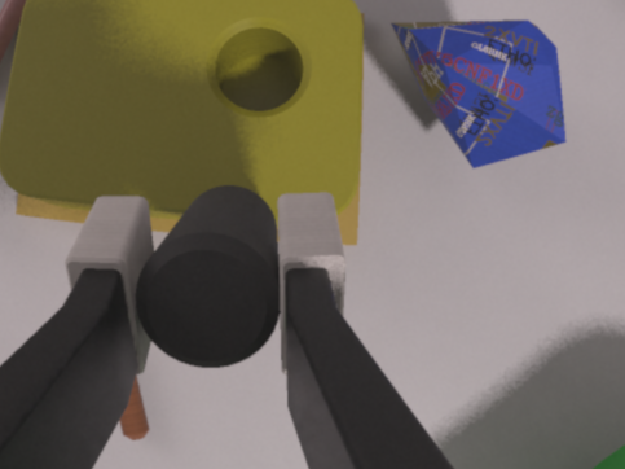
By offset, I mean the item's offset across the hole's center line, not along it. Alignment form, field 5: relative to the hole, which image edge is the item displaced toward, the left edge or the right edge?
Left edge
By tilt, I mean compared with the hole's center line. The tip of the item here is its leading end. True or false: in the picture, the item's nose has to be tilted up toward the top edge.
False
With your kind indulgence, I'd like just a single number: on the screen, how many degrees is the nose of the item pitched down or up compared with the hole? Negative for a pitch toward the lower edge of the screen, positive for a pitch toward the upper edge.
+15°
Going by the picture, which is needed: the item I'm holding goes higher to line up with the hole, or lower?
higher
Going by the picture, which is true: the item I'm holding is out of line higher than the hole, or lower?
lower
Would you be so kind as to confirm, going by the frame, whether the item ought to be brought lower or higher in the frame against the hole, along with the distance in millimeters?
Higher, 40 mm
